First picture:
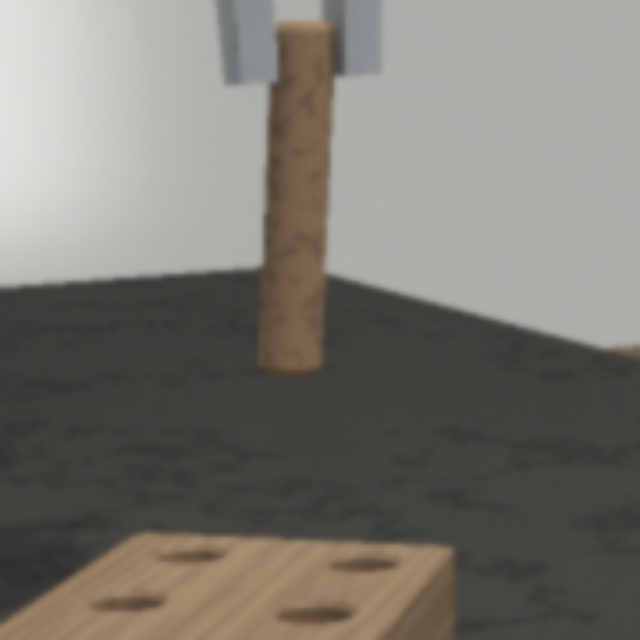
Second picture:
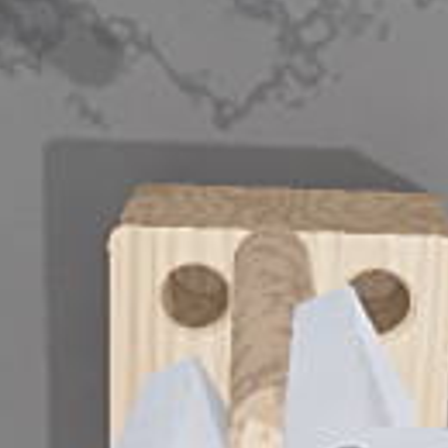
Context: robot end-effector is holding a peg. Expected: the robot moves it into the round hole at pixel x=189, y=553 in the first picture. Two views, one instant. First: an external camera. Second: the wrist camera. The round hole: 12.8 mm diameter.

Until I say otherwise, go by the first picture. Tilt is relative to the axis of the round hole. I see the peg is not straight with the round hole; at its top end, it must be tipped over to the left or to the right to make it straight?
It must be tipped to the left.
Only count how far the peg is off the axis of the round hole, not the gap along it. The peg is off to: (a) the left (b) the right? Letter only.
b
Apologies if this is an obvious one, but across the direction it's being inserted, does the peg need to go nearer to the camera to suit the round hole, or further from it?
nearer
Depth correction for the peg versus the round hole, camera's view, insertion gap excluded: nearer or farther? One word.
nearer
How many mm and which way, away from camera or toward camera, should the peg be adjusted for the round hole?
13.4 mm toward the camera.
